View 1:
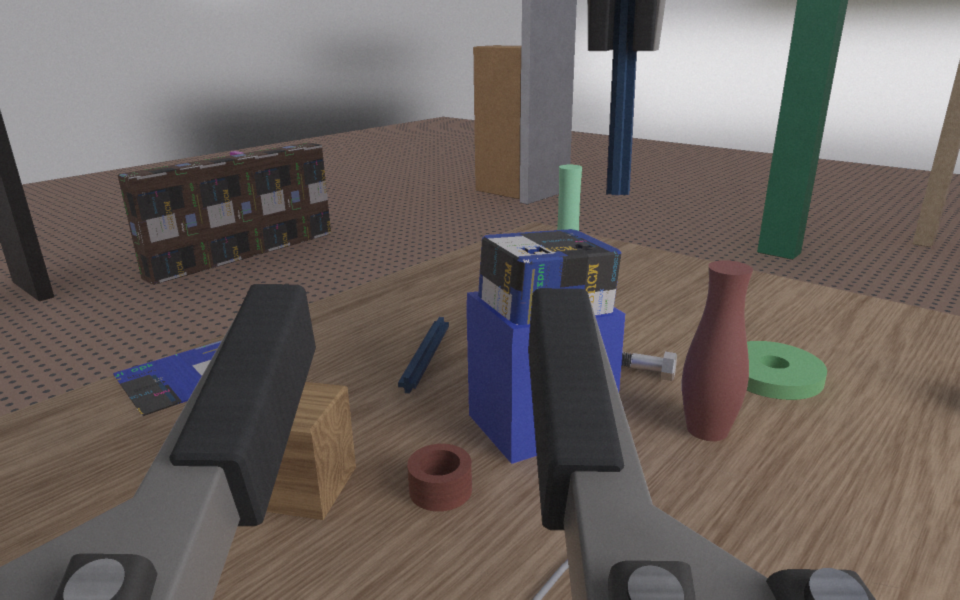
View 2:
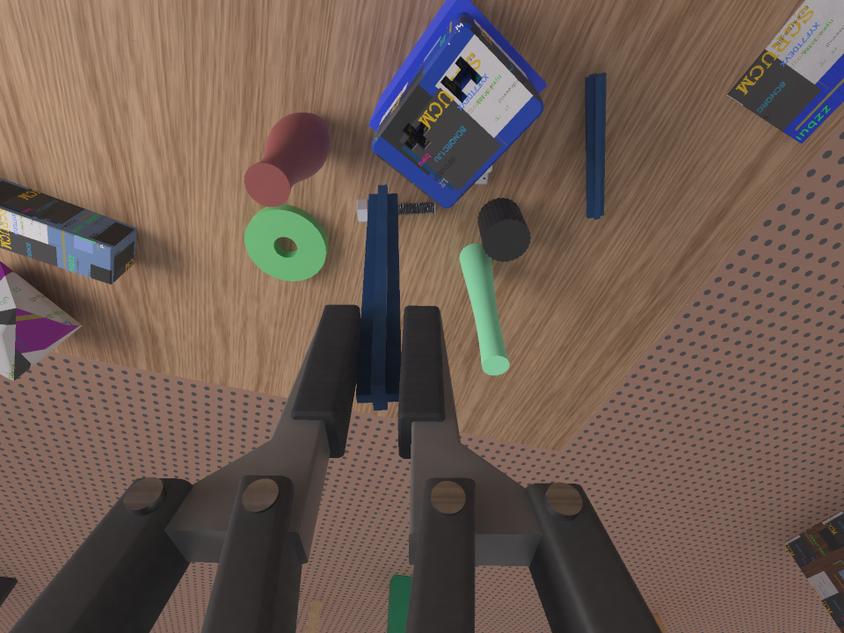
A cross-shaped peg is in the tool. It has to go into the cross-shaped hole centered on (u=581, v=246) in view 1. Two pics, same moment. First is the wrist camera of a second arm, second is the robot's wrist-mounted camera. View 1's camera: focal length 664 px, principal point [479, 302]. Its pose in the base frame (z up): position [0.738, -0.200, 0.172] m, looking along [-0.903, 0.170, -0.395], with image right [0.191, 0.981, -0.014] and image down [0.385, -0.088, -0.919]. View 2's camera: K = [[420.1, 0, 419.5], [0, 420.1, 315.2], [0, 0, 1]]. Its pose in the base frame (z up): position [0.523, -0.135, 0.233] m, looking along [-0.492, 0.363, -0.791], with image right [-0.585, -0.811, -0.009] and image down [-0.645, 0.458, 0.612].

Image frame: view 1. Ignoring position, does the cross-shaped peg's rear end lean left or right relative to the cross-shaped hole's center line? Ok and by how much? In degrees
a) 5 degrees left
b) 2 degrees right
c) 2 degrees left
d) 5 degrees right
a
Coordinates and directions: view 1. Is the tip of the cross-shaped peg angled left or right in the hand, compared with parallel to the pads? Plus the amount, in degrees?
Right, 3 degrees
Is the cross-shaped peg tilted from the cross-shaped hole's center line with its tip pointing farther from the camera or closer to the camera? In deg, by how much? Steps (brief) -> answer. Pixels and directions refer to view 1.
If it were straight, the cross-shaped peg would be seen about 79° from end-on
It's seen about 86° from end-on
Its rear end leans 86 - 79 = 7° farther from the camera, so its tip points closer to the camera
=> Closer, 7 degrees
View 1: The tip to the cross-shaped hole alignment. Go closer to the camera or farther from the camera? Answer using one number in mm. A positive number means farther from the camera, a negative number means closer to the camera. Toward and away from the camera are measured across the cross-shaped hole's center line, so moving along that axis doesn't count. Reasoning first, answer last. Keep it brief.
View 1: tip at [617, 194], cross-shaped hole at [581, 246]
View 2: tip at [383, 197], cross-shaped hole at [416, 136]
Let g be the gap along the axis, d the offset away from view 1's camera, and s the offset to the right in view 1
s ≈ 11.7 mm
In view 1 it looks 22.6 mm out along the axis: 0.96 g + 0.27 d - 0.01 s = 22.6
In view 2 it looks 19.7 mm out along the axis: 0.32 g + 0.85 d + 0.41 s = 19.7
Solving: g = 21.0 mm, d = 9.6 mm
=> -9.6
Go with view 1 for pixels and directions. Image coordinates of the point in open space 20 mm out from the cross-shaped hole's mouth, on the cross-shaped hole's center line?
[587, 198]
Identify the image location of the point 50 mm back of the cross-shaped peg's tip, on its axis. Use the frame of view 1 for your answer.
[624, 64]
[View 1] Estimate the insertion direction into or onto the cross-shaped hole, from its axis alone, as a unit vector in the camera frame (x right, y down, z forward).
[-0.06, 0.93, 0.36]
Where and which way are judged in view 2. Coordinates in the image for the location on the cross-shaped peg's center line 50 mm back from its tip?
[381, 312]
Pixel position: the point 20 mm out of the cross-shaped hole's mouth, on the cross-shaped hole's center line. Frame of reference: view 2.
[412, 159]
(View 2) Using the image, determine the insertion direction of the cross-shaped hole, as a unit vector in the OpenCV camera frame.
[0.06, -0.66, 0.75]
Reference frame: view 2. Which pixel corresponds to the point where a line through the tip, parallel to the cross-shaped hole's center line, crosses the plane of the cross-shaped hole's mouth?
[391, 171]
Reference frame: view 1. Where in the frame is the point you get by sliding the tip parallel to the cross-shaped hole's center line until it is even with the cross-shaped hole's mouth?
[610, 243]
